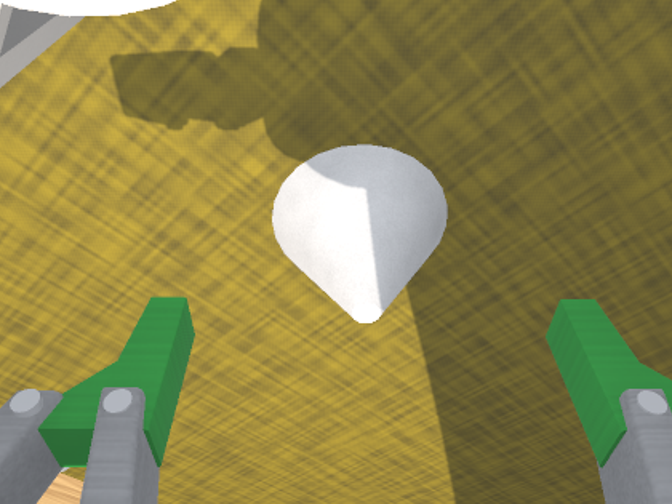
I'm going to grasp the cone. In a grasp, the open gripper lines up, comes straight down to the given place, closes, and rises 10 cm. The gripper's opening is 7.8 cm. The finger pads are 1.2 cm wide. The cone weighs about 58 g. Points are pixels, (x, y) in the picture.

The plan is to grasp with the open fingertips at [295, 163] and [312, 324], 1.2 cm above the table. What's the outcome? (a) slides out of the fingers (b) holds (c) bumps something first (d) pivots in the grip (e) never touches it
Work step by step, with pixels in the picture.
Way in: clear.
The fingers overlap it by 1.9 cm from their tips.
They meet a corner or a slope.
That's too steep for friction to hold.
Answer: a
